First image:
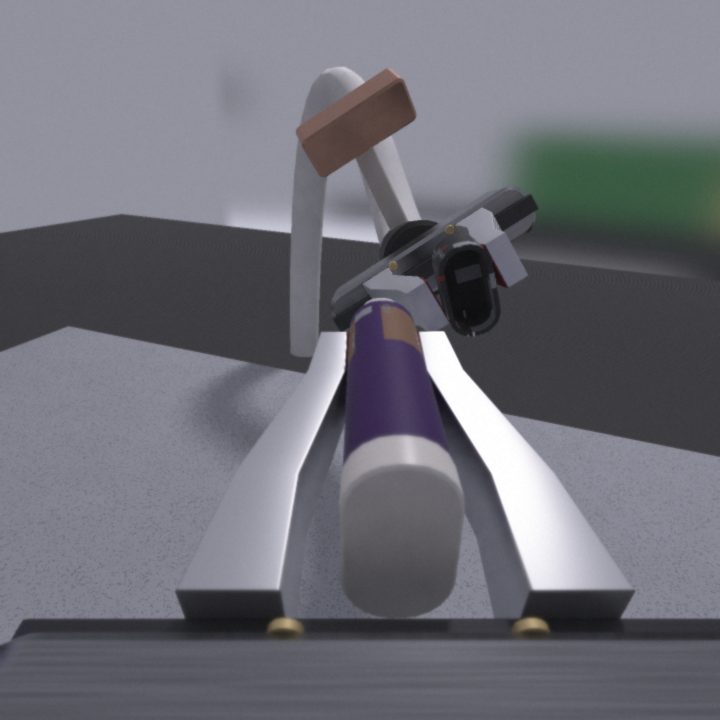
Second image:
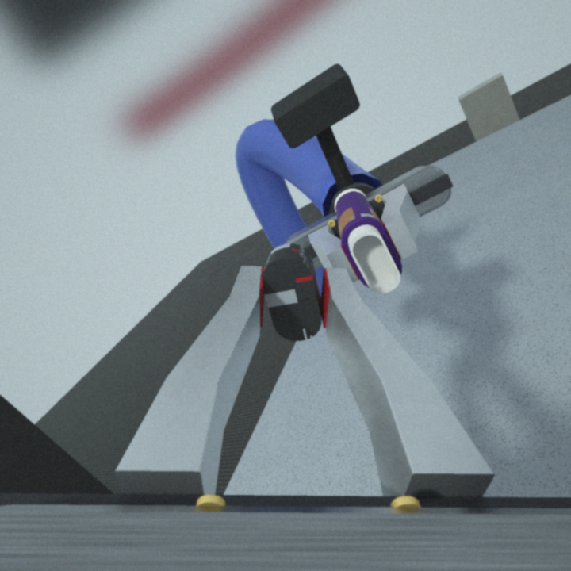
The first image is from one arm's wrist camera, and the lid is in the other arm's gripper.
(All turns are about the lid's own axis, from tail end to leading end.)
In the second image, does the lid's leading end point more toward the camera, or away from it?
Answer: away
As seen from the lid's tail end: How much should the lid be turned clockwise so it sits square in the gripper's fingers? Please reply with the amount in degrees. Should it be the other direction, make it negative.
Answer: 15.1
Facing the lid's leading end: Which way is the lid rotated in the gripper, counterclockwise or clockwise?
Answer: clockwise
